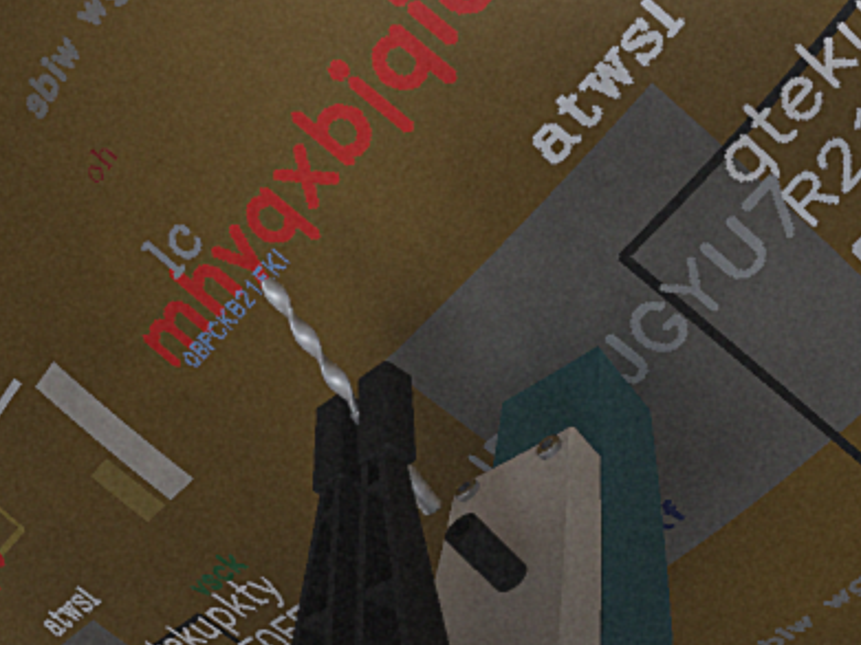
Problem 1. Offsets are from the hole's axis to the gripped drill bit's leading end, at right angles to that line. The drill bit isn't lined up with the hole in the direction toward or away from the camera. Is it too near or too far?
Too near
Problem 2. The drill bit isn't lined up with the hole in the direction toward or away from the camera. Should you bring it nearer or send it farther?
Farther
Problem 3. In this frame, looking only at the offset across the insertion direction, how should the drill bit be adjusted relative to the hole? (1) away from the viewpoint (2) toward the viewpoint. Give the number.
1
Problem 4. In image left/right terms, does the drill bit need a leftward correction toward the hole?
No
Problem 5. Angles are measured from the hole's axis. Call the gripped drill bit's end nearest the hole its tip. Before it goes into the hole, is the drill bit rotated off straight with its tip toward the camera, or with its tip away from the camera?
It's rotated with its tip toward the camera.
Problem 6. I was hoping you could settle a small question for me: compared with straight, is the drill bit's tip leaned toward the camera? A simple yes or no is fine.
Yes
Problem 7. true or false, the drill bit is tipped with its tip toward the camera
true
